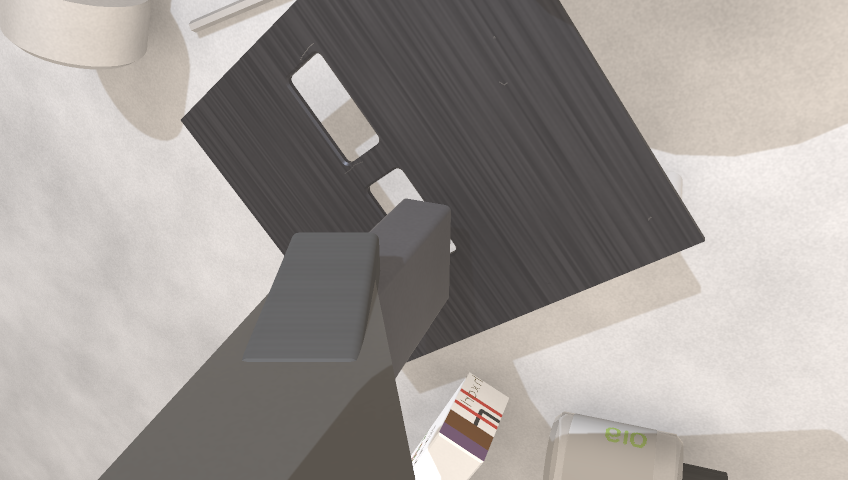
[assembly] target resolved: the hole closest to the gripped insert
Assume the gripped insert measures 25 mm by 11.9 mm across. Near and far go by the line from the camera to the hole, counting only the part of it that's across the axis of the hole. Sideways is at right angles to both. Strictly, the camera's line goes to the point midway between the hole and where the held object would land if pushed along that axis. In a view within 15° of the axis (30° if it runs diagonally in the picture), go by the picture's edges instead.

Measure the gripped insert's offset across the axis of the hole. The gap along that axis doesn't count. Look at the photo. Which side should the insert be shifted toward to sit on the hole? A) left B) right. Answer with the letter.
A
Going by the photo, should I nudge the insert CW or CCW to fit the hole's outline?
Nudge it 38° CCW.
